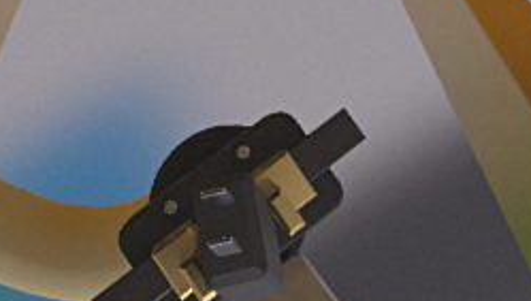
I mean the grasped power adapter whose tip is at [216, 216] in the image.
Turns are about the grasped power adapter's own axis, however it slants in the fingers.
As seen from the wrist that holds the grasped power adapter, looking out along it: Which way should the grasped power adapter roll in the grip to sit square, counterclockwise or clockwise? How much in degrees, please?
25° clockwise
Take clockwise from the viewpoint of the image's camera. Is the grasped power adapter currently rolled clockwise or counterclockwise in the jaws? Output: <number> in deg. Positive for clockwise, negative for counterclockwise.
25
